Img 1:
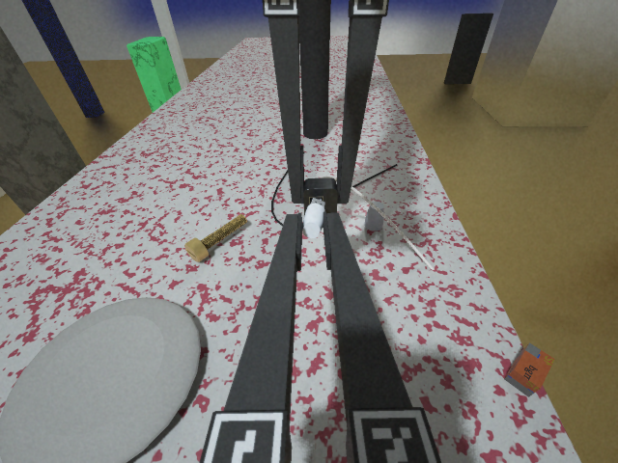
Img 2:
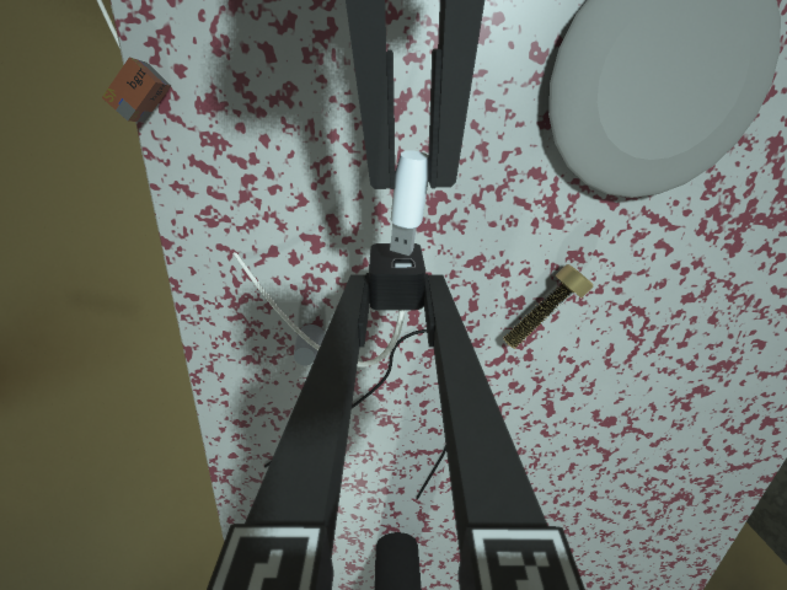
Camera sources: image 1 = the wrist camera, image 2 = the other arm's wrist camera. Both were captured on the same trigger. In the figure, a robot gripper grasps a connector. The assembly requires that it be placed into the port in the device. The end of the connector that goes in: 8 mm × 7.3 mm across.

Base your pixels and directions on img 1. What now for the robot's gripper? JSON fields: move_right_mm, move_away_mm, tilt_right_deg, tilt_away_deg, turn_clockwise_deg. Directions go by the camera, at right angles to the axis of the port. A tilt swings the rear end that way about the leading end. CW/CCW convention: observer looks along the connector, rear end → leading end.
{"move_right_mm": -0.4, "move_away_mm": 2.1, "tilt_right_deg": 5, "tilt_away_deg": 7, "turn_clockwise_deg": -22}
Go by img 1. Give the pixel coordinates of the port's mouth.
[316, 202]
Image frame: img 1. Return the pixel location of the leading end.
[317, 204]
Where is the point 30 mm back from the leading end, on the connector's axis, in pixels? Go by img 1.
[312, 225]
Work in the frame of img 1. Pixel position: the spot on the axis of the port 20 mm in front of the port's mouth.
[316, 218]
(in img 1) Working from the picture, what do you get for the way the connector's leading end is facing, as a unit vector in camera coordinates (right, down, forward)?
[0.11, -0.46, 0.88]
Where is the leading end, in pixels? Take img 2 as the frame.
[402, 249]
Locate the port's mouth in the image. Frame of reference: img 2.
[403, 262]
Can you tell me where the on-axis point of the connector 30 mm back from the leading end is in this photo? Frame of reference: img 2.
[412, 173]
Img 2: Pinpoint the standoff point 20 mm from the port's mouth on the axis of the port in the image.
[403, 214]
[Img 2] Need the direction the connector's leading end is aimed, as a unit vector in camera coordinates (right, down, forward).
[-0.09, 0.78, 0.62]
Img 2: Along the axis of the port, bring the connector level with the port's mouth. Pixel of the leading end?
[402, 265]
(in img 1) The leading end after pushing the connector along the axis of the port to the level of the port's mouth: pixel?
[317, 199]
